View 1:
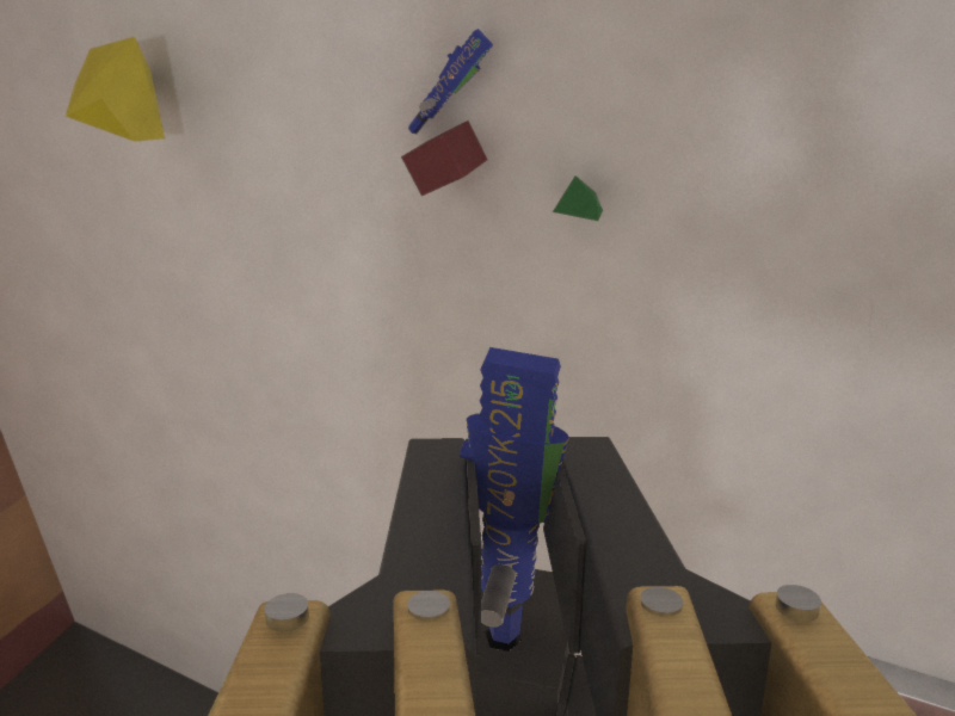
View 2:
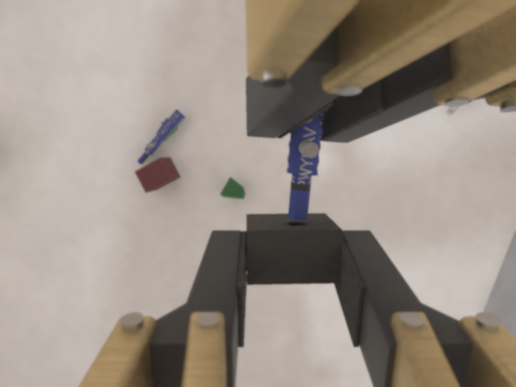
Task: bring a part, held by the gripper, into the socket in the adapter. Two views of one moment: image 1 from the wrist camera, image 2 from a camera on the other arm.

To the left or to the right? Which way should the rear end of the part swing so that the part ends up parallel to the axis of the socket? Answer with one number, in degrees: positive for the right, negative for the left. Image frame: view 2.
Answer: -5
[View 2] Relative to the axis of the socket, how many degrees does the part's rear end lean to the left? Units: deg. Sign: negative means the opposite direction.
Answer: -5
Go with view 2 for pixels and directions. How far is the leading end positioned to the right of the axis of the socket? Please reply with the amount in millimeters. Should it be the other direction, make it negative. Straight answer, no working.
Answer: 0.3
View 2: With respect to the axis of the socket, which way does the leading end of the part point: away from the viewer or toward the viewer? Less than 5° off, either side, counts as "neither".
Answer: neither
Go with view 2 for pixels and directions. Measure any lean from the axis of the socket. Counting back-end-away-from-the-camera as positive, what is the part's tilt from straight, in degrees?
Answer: -2 degrees
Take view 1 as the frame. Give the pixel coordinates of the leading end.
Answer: [504, 630]
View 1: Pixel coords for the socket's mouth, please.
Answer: [503, 635]
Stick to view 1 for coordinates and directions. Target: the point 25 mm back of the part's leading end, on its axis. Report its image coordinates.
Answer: [509, 542]
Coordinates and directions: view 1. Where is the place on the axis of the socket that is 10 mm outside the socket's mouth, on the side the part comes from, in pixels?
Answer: [501, 600]
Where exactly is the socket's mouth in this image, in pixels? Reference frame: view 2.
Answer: [296, 223]
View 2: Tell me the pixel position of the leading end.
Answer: [297, 218]
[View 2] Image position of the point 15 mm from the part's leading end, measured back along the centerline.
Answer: [302, 169]
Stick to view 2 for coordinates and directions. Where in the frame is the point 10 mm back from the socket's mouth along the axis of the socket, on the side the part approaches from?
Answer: [296, 191]
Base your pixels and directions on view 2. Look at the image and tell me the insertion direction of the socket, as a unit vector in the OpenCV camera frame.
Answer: [0.01, 0.99, 0.13]
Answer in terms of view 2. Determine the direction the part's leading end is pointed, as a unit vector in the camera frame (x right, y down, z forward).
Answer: [-0.08, 0.98, 0.17]
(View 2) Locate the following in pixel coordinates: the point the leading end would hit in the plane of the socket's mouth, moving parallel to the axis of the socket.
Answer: [297, 223]
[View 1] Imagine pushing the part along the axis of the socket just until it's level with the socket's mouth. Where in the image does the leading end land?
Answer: [504, 636]
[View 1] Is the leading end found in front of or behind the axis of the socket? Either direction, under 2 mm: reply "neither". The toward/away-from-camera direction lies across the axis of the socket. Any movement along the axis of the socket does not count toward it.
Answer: neither
